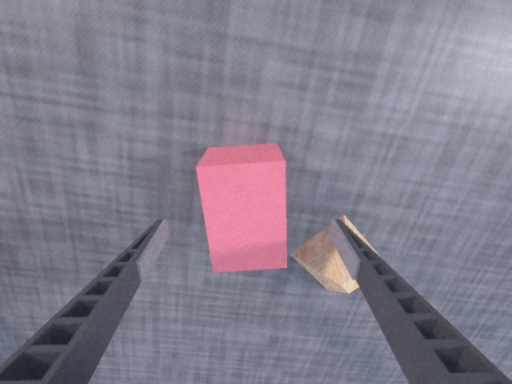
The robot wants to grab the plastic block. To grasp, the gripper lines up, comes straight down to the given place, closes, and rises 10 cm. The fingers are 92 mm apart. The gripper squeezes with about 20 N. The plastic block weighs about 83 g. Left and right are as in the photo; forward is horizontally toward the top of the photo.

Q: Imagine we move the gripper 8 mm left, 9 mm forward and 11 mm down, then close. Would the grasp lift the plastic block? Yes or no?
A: Yes
